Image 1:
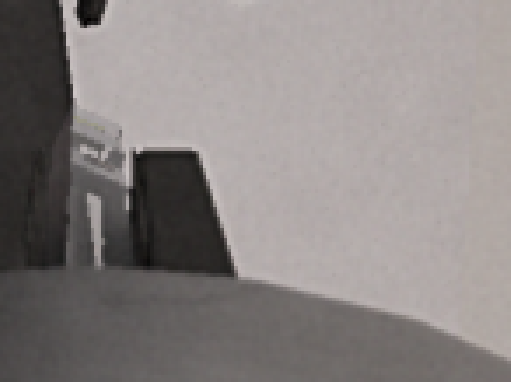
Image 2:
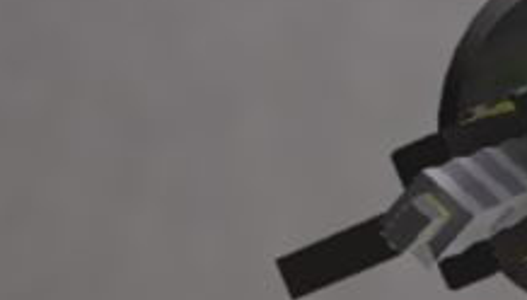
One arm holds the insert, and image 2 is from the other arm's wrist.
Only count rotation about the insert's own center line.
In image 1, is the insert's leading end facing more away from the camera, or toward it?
away
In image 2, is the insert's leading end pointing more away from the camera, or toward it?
toward
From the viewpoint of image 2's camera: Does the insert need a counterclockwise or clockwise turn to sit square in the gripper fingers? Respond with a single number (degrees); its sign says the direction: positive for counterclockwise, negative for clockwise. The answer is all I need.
-24.9
